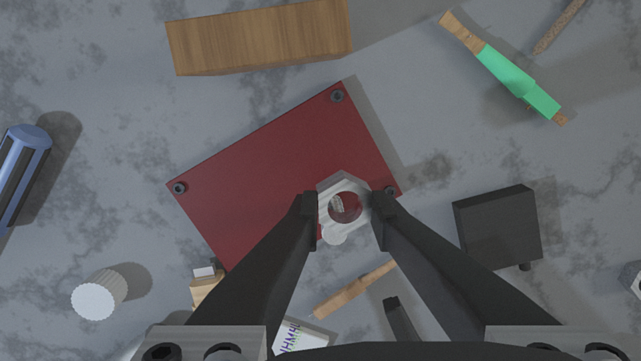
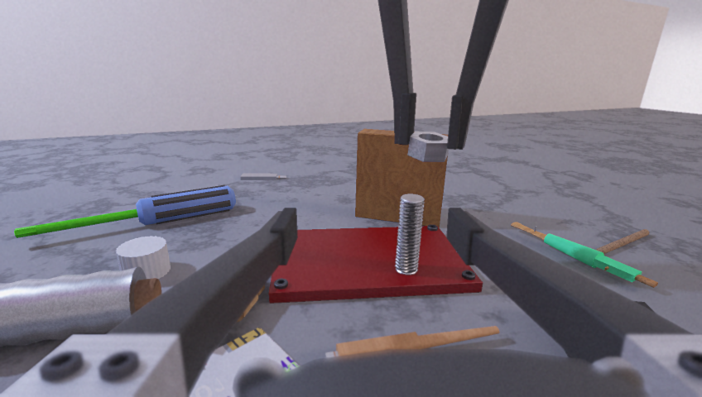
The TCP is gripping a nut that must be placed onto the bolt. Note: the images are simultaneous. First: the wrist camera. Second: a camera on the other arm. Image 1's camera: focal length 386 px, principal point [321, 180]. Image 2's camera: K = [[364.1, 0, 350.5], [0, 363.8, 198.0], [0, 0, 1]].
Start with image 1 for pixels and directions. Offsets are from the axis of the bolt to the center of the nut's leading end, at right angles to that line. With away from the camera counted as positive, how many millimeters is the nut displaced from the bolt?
-22 mm
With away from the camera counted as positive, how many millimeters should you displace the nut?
22 mm
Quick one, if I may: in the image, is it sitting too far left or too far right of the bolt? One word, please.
right
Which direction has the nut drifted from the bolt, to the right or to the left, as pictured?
It has drifted to the right.
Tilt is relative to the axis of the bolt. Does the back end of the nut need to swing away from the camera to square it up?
No
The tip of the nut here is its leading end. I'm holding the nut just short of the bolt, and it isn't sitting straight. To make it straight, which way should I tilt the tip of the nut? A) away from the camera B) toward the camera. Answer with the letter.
A
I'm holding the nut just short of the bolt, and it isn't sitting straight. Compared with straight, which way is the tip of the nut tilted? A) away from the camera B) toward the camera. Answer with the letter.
B
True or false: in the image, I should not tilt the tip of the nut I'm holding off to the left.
True
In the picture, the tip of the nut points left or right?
left
